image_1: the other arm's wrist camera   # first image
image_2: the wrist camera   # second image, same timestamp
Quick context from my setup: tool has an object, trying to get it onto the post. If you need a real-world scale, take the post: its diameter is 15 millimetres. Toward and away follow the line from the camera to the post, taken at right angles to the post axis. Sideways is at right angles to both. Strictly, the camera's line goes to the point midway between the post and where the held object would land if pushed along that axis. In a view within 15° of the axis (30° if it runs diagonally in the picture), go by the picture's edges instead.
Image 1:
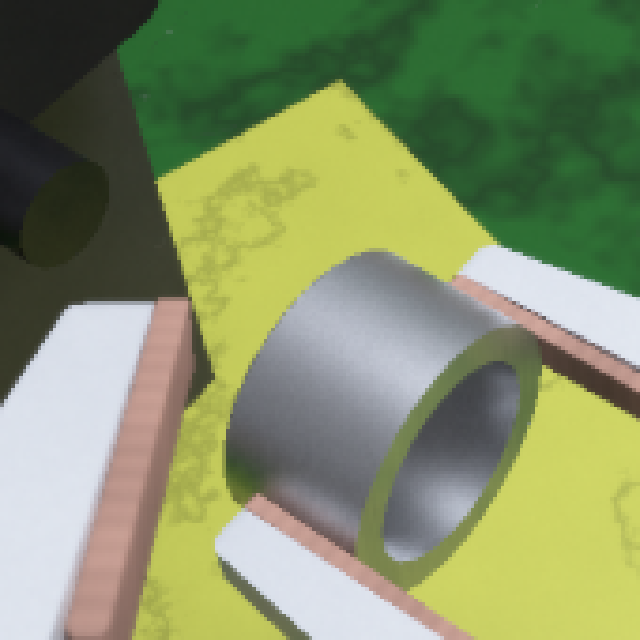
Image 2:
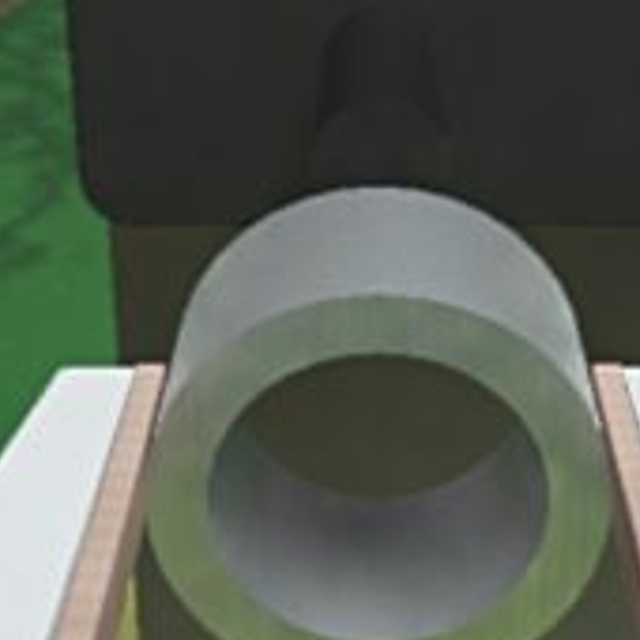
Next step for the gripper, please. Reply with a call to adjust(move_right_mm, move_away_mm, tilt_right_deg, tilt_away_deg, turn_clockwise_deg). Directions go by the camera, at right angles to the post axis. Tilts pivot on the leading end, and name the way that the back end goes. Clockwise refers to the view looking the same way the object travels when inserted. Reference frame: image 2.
adjust(0.1, -1.9, 0, 0, 0)
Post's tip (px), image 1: (66, 214)
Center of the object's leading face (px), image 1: (321, 380)
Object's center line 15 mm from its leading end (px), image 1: (423, 443)
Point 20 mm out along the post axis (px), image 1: (180, 284)
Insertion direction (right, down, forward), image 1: [-0.79, -0.39, 0.48]
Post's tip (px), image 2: (380, 164)
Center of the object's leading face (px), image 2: (378, 372)
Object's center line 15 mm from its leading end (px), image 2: (378, 471)
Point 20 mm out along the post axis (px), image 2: (380, 240)
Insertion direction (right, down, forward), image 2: [0.00, -0.38, 0.93]
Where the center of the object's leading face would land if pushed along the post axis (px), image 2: (379, 180)
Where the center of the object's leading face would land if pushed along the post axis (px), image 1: (69, 224)
